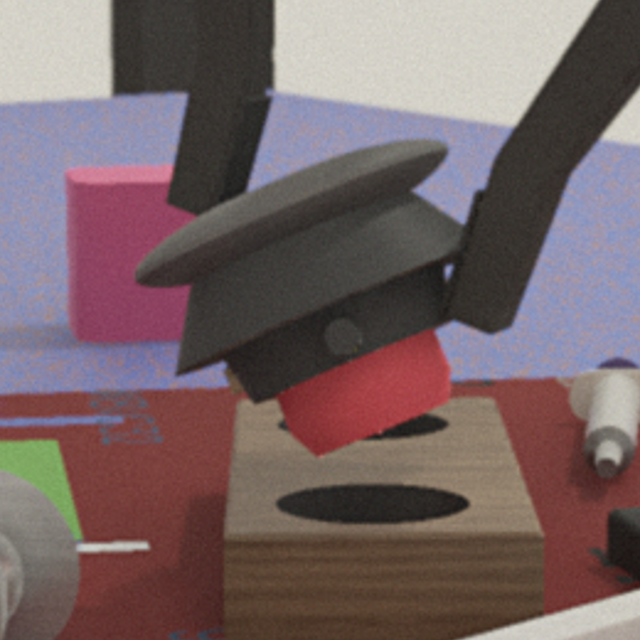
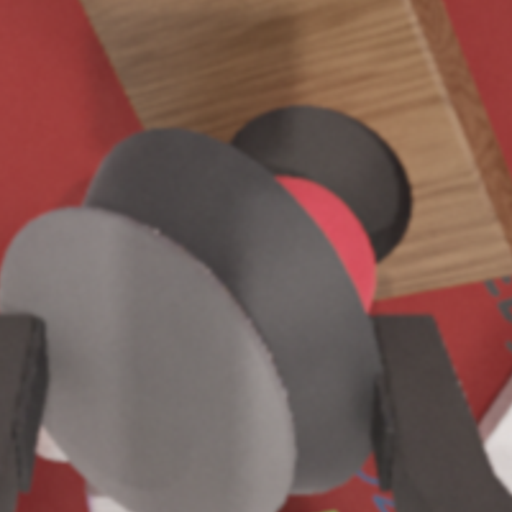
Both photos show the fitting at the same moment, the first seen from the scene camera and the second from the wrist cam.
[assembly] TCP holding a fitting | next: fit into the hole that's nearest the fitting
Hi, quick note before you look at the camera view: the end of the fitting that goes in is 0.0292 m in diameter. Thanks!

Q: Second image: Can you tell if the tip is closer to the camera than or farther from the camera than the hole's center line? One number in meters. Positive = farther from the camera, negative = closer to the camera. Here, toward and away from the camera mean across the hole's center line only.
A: 0.001
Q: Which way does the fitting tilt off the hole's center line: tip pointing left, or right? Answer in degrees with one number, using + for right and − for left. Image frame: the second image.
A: 24
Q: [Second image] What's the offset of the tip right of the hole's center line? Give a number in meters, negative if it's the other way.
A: 0.003
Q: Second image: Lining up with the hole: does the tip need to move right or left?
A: left
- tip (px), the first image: (383, 430)
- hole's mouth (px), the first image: (372, 503)
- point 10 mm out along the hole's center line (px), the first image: (372, 445)
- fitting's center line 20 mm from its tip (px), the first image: (336, 321)
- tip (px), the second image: (312, 250)
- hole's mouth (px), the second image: (313, 193)
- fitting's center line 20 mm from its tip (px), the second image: (227, 307)
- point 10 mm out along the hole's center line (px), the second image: (299, 225)
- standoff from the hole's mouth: 0.013 m
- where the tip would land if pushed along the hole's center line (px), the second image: (329, 206)
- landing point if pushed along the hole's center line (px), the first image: (383, 507)
